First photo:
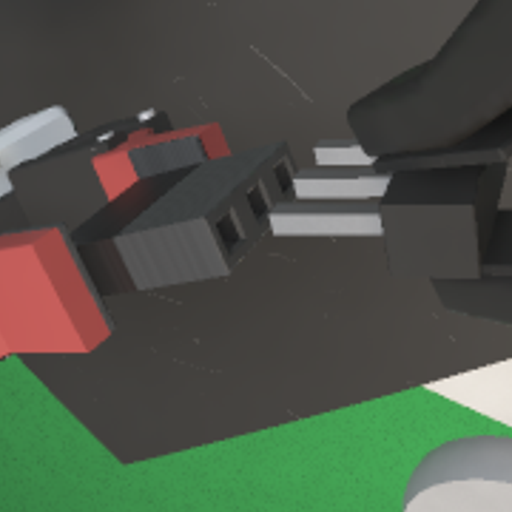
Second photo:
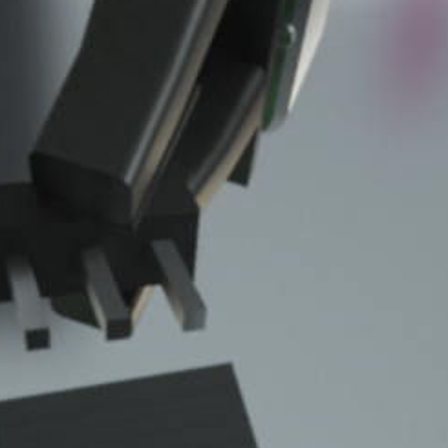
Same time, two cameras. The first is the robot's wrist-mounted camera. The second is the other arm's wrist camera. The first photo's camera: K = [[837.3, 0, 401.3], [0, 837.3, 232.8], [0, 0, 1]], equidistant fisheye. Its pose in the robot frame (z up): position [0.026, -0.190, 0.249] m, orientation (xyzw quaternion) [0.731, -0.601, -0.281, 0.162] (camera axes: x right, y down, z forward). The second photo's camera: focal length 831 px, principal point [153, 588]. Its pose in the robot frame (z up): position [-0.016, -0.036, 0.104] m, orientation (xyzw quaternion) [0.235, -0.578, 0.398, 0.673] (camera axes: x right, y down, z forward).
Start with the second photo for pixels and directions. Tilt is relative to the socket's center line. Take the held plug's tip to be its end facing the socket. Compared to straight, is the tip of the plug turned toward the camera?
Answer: Yes
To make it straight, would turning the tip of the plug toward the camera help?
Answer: No
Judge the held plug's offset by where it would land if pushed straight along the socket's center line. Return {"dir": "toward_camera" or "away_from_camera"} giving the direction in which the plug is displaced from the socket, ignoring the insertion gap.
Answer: {"dir": "toward_camera"}
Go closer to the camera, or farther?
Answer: Farther.
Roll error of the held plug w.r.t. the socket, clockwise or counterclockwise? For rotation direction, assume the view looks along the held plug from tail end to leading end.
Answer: Counterclockwise
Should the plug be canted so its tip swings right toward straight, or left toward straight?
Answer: Left
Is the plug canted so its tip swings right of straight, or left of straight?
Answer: Right
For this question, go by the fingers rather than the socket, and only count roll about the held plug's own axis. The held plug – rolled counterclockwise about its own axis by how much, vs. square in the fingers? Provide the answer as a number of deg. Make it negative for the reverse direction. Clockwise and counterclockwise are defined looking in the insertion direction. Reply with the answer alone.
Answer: 6
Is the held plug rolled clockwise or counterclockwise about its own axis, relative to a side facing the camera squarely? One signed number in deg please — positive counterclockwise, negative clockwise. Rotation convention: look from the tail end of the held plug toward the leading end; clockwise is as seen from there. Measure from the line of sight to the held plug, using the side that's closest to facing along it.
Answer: 18
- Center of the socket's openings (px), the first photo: [260, 201]
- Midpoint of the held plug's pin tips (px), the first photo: [298, 183]
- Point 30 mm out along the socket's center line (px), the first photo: [406, 170]
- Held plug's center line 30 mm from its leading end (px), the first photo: [466, 181]
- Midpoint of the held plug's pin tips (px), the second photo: [117, 329]
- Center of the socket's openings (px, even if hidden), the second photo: [111, 404]
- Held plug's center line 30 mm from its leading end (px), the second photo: [77, 227]
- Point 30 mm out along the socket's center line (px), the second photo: [77, 256]
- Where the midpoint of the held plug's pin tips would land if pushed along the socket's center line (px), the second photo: [131, 388]
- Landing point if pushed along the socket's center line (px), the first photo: [246, 194]
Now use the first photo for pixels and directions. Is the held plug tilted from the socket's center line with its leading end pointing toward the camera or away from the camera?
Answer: Toward
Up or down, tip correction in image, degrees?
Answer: Down 11°
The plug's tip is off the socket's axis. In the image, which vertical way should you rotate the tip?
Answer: Down
